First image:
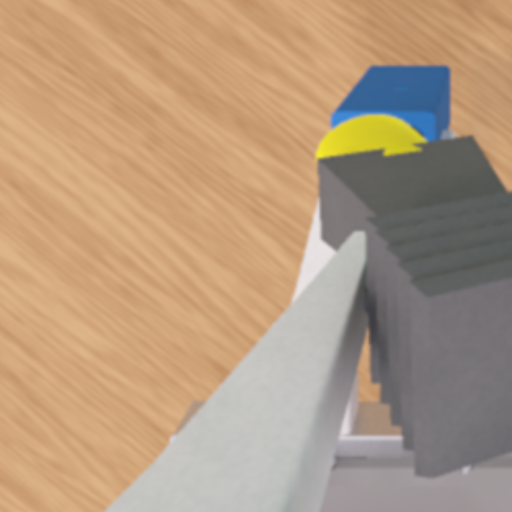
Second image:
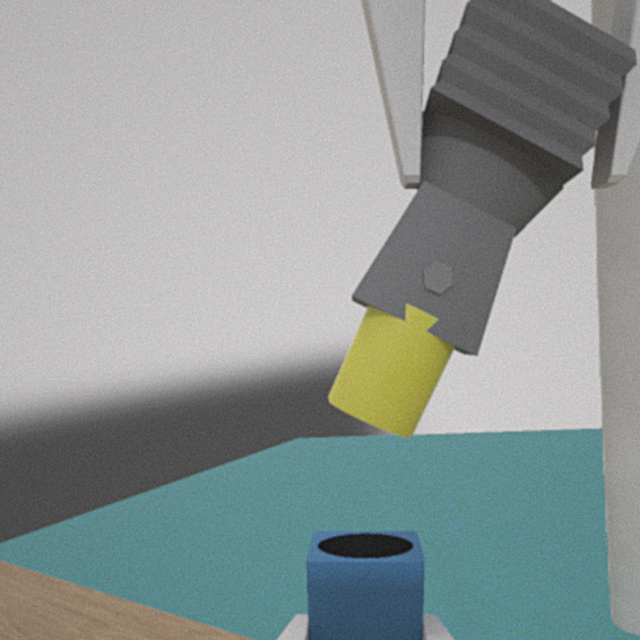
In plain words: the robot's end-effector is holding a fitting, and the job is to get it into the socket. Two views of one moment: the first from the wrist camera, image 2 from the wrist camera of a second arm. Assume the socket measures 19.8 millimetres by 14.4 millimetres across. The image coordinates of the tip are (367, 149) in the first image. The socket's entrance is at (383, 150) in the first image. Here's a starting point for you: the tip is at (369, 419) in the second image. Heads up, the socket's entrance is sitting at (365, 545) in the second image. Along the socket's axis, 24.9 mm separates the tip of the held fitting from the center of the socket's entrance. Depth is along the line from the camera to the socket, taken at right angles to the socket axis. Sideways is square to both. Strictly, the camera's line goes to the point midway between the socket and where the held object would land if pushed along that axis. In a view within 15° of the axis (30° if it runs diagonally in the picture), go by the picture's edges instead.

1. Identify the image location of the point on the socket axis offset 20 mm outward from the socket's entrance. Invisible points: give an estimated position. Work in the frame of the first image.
(368, 182)

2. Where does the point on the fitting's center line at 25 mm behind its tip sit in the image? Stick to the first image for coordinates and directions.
(407, 195)

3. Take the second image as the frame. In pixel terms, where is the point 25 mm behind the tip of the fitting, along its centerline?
(421, 305)

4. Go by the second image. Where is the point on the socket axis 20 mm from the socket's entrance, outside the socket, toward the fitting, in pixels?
(365, 449)

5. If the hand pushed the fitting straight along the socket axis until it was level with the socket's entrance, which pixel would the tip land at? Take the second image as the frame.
(369, 531)

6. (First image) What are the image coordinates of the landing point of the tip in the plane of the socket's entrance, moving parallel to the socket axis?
(386, 114)

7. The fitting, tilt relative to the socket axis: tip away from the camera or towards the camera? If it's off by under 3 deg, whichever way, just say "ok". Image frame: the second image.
ok

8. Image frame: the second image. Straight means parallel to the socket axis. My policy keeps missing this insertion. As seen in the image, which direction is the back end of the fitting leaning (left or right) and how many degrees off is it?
Right, 24.5 degrees

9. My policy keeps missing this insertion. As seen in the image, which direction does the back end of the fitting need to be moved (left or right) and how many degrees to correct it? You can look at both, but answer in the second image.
Left, 24.5 degrees

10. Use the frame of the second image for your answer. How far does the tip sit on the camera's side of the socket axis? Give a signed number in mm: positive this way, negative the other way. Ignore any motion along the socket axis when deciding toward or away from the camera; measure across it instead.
-8.2

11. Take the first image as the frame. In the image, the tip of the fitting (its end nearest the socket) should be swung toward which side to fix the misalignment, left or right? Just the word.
right

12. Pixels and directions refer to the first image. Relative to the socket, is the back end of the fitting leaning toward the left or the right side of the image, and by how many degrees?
Toward the right side, 21.9 degrees
